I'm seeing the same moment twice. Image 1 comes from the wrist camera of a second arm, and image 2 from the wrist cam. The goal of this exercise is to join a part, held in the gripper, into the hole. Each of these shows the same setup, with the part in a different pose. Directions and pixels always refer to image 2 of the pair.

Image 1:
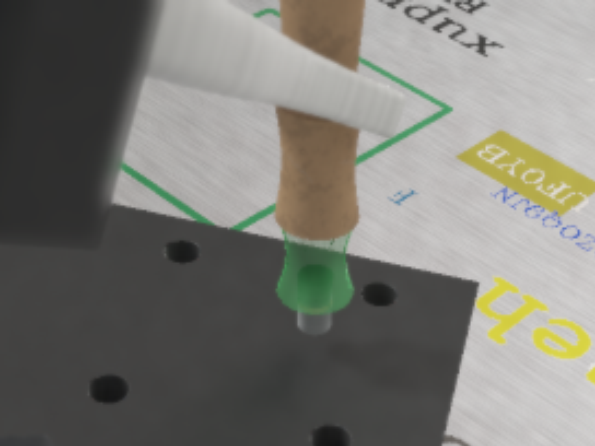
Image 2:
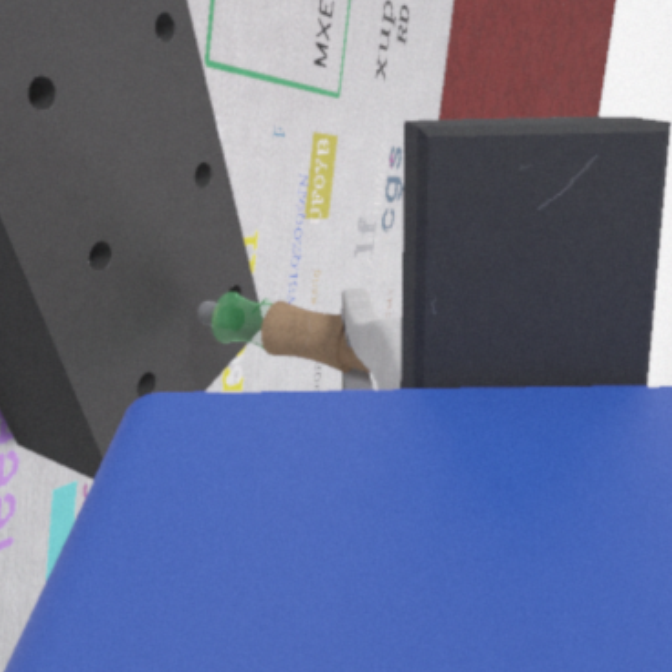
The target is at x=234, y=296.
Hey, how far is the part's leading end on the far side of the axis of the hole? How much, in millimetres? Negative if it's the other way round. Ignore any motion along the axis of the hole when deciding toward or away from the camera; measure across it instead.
-18.0
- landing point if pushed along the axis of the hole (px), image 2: x=190, y=308

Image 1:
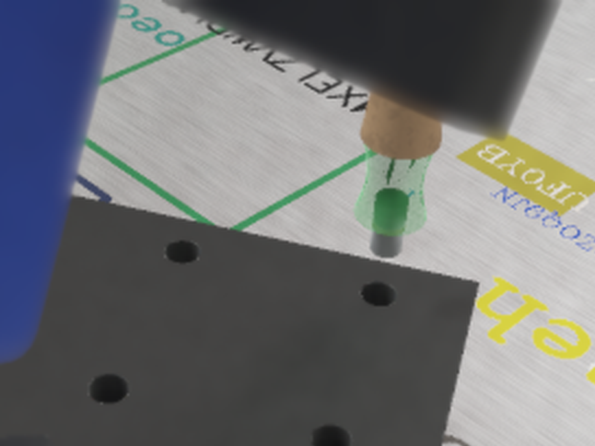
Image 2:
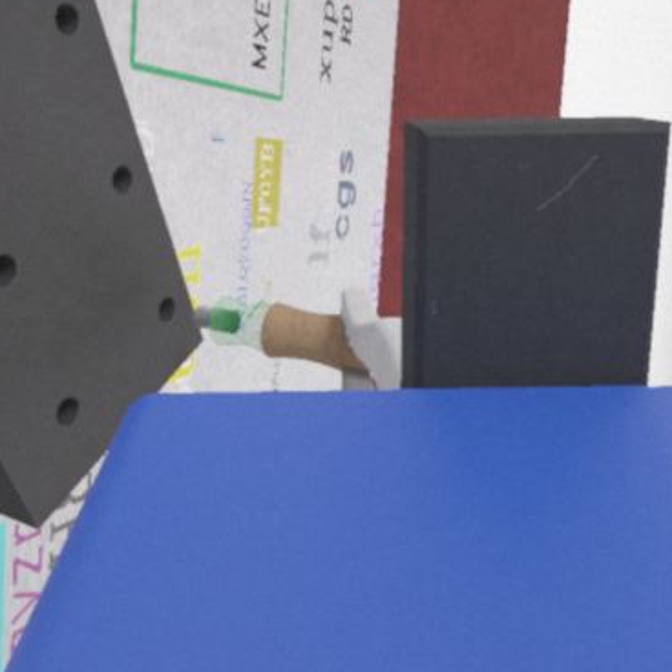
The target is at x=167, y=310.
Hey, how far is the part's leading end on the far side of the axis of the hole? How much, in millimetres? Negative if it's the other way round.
0.0
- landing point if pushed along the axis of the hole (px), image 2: x=167, y=310

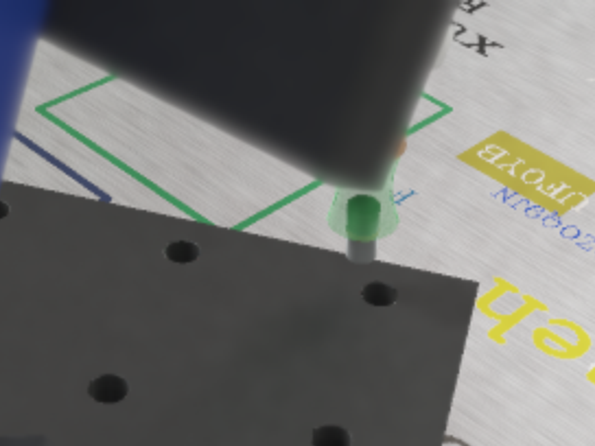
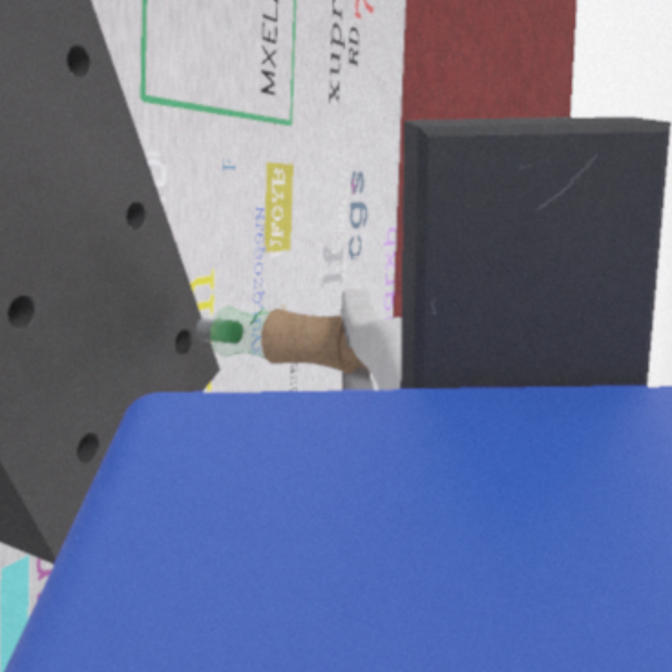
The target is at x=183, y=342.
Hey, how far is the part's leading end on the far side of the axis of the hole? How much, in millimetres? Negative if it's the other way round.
-2.0
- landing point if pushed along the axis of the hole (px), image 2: x=181, y=325
